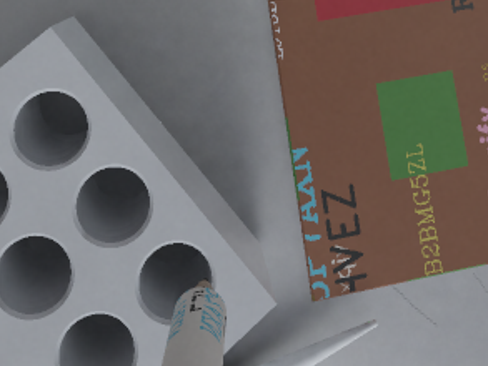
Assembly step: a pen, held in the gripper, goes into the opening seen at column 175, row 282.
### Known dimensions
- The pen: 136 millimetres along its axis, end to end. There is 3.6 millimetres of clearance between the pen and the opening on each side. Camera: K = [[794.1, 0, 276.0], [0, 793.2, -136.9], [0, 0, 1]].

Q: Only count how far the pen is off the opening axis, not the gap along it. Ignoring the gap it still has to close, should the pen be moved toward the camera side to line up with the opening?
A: No
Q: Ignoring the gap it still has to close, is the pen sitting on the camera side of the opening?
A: Yes
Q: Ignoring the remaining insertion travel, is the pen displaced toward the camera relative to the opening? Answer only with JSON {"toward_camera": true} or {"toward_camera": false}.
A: {"toward_camera": true}
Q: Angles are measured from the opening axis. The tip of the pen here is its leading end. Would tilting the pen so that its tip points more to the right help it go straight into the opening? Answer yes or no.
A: no
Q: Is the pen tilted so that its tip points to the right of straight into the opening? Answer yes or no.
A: yes
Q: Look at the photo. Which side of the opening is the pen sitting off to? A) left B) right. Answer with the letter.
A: B
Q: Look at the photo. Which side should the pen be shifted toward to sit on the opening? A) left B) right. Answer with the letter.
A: A
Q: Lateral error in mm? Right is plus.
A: 6.7 mm
